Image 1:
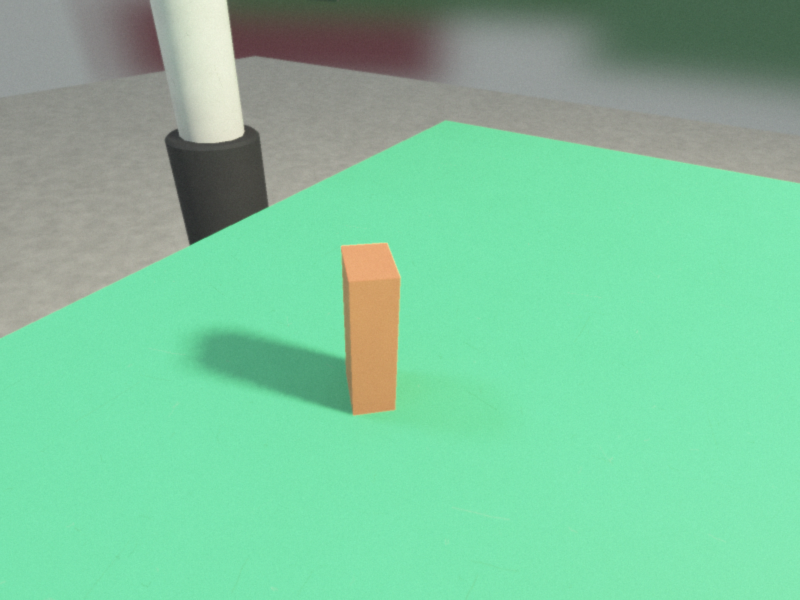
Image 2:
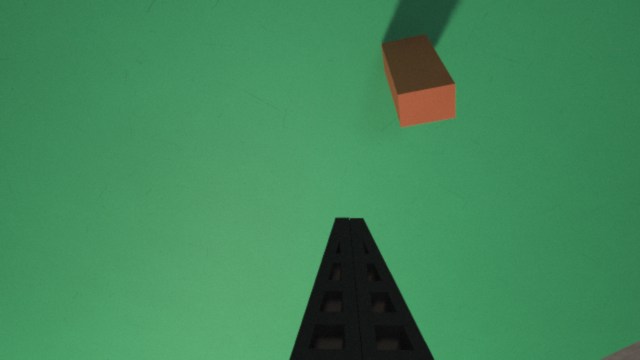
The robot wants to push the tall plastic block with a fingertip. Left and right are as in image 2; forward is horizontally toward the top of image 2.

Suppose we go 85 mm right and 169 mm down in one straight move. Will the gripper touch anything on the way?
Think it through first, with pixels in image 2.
Path of the gripper's tip: [348, 224] to [466, 37]
Height above the table: 158 mm to -11 mm
After 100 mm, a finger hits the tall plastic block at [438, 100].
Answer: Yes
